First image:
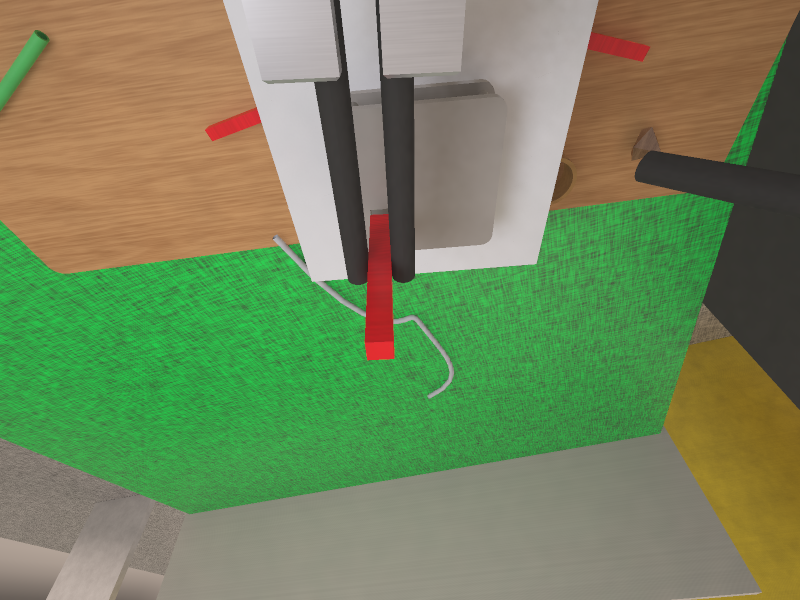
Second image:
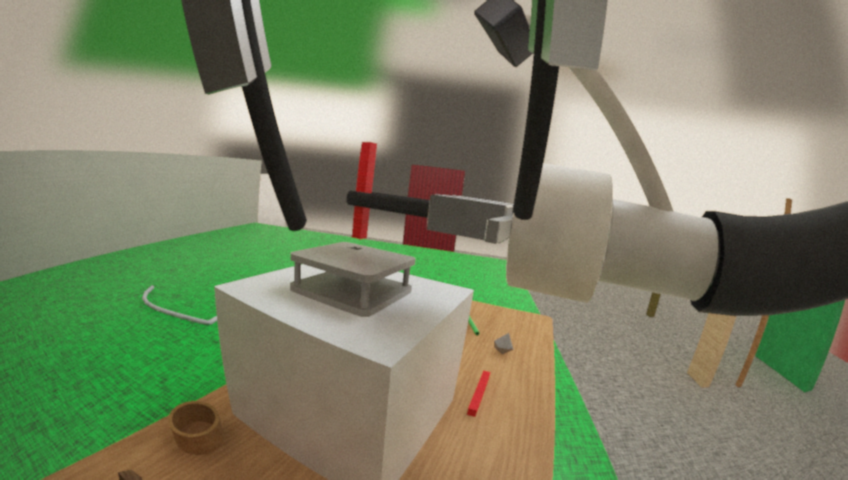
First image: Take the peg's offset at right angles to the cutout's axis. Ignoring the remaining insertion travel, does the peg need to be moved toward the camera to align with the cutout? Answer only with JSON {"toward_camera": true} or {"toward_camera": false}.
{"toward_camera": false}
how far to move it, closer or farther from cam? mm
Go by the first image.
farther, 2.8 mm
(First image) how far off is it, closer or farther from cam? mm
closer, 2.8 mm
